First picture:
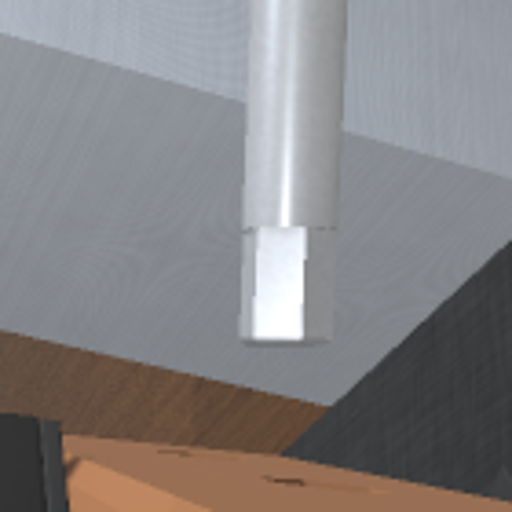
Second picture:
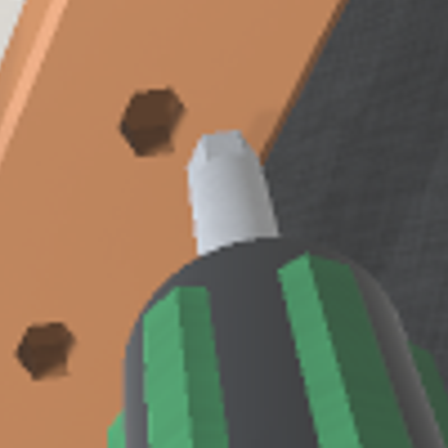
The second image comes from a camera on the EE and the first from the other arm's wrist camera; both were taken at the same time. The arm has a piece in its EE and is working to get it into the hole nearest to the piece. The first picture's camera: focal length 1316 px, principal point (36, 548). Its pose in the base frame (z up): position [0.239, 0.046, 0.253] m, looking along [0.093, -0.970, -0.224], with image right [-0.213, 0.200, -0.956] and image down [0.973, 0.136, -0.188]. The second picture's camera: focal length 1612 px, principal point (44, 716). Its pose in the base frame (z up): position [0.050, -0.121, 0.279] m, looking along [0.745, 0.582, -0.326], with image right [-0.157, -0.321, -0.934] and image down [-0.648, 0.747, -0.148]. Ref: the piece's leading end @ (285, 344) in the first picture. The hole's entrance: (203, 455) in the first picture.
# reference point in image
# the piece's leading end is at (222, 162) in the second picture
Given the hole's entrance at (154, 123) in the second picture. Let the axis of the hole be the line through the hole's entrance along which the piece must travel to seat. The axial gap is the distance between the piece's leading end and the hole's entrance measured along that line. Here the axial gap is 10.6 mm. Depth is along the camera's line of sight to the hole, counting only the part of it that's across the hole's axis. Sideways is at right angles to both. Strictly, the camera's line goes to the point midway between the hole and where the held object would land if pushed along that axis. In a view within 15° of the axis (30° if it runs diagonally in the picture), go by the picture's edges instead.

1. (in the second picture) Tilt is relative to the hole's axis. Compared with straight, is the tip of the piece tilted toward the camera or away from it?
The tip is tilted 4° away from the camera.
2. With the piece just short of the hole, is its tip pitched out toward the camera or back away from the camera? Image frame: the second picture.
Back away from the camera
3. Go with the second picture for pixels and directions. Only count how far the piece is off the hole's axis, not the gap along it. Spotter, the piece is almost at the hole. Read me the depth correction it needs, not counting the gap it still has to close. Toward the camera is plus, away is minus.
+3.5 mm
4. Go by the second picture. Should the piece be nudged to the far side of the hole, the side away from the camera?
No
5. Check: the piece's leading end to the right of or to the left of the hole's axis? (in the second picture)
Right
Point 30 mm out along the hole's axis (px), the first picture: (244, 109)
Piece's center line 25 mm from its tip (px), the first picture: (297, 56)
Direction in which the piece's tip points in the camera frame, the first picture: [-0.02, 0.99, 0.12]
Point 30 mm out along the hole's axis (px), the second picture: (183, 219)
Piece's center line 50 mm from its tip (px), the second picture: (256, 340)
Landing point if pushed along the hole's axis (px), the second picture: (210, 131)
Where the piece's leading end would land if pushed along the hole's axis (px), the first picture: (270, 461)
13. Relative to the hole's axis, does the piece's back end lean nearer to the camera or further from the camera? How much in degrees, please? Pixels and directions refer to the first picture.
Nearer, 1°
